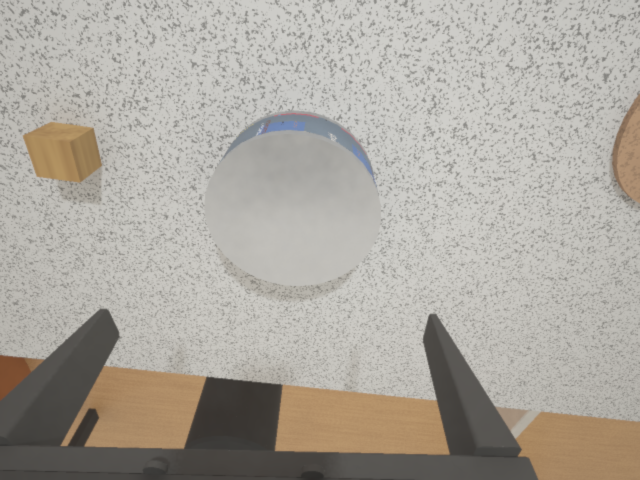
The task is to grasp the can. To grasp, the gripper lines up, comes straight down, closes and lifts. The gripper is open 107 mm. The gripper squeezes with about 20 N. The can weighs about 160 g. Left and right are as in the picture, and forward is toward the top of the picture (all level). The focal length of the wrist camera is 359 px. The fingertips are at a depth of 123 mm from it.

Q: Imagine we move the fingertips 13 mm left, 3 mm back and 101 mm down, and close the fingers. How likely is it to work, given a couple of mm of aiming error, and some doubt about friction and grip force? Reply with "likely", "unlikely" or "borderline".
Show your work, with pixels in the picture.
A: Open fingertips: [179, 193] and [364, 195]
Their height above the table: -3 mm
Way in: a finger hits the can at [374, 221].
Answer: unlikely
